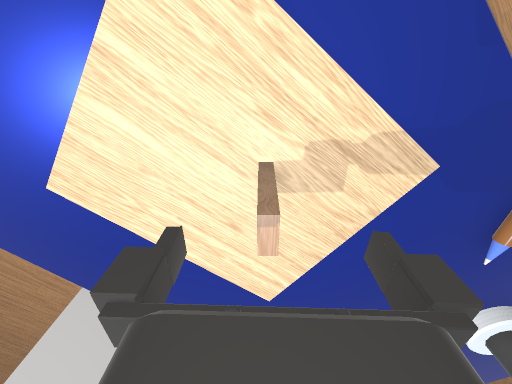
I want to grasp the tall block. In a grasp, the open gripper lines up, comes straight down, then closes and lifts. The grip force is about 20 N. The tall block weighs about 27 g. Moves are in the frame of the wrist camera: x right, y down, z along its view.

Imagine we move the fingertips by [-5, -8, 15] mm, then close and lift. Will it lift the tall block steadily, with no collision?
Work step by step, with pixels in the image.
Open fingertips: [184, 220] and [347, 224]
Their height above the table: 96 mm
Way in: clear.
Between the pads: nothing. They close 7 mm short of it.
Answer: No.
